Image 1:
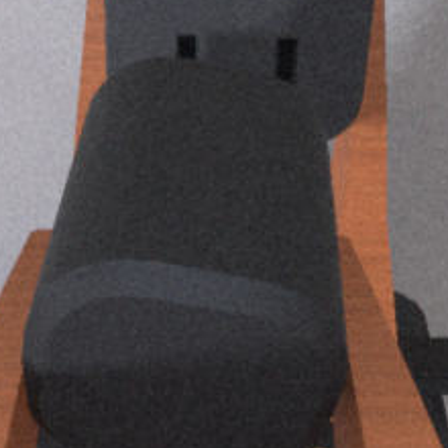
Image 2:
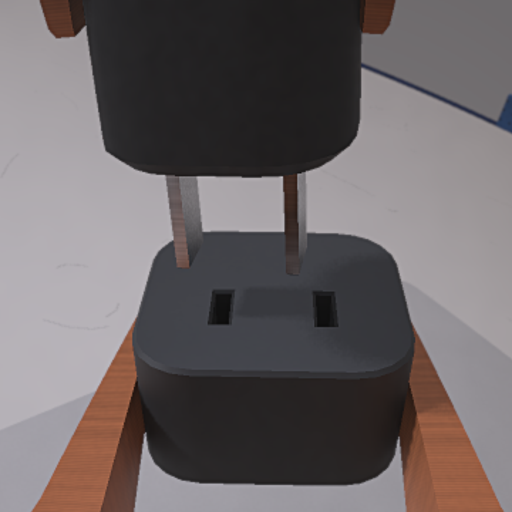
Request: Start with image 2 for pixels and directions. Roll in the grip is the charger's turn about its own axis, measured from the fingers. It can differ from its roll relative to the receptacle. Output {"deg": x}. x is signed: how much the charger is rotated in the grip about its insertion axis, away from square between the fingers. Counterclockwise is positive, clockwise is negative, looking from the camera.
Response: {"deg": -9}
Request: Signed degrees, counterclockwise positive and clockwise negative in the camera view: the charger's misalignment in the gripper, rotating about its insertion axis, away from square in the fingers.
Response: -9°
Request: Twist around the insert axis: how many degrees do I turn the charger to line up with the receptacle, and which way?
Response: 9°, counterclockwise
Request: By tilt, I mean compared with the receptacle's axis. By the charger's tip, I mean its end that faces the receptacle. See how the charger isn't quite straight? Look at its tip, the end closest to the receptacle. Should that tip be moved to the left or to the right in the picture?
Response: Left
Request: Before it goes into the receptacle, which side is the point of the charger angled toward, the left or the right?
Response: It's angled toward the right.
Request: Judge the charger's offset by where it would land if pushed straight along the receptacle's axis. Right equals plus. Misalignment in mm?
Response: -3.6 mm
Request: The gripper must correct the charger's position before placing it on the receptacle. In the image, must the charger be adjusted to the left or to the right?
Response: To the right
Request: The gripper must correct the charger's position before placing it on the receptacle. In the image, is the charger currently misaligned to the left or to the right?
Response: To the left
